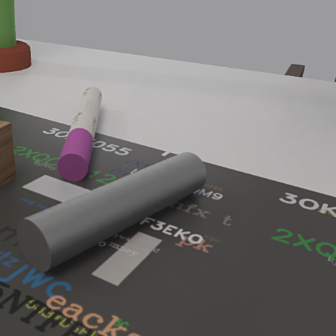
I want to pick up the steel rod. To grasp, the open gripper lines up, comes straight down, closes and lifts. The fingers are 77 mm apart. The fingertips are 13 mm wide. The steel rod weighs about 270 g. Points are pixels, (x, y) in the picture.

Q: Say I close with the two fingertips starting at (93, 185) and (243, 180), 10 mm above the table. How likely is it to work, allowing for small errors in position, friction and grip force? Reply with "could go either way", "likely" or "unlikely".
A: could go either way
